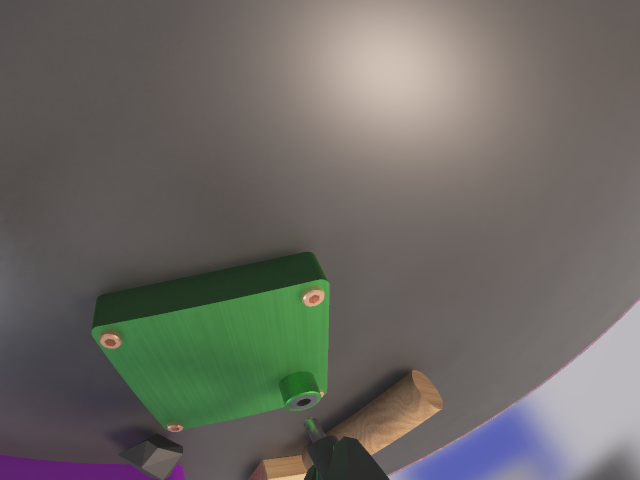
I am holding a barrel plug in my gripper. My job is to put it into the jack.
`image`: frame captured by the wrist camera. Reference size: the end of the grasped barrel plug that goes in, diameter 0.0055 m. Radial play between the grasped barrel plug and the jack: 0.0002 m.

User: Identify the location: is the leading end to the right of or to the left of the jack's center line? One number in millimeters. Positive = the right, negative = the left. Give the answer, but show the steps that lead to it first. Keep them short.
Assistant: Leading end at (309, 420), jack at (303, 402)
Gap along the axis ≈ 7.4 mm
Pushed straight in, it lands at (303, 403)
Its miss has a component of 0.7 px to the left
Scale that way ≈ 2.6 px/mm
Offset = 0.7 / 2.6 = 0.3 mm
So: -0.3
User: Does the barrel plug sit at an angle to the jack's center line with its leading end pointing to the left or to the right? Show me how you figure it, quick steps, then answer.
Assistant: Leading end at (309, 420)
10 mm back along its center line: (320, 441)
If it were straight, that would be at (317, 443)
The difference has a component of 3.4 px to the right
At about 2.77 px/mm, that's 3.4 / 2.77 = 1.2 mm
Its tail end leans asin(1.2 / 10) = 7° that way, so its leading end points to the left
So: left
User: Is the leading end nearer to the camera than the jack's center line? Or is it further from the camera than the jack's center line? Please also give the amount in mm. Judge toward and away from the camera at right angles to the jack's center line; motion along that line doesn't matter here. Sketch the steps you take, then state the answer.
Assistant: Leading end at (309, 420), jack at (303, 402)
Gap along the axis ≈ 7.4 mm
Pushed straight in, it lands at (303, 403)
Its miss has a component of 1.1 px further from the camera
Scale that way ≈ 1.09 px/mm
Offset = 1.1 / 1.09 = 1.0 mm
So: further, 1.0 mm
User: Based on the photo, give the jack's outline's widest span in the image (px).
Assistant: 15 px
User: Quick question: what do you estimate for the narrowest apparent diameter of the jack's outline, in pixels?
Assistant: 6 px
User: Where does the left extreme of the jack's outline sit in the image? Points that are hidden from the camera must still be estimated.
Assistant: (296, 404)
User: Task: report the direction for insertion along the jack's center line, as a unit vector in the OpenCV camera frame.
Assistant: [-0.32, -0.59, 0.75]
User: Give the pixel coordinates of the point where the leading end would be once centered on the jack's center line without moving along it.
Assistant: (309, 418)
